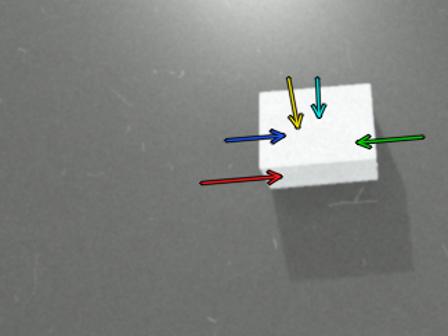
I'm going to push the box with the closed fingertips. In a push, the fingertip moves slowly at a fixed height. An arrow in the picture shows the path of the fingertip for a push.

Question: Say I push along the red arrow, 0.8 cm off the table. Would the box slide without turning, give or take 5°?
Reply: No.

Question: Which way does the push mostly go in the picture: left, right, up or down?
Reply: right

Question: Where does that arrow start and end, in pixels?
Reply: From [201, 183] to [279, 176]
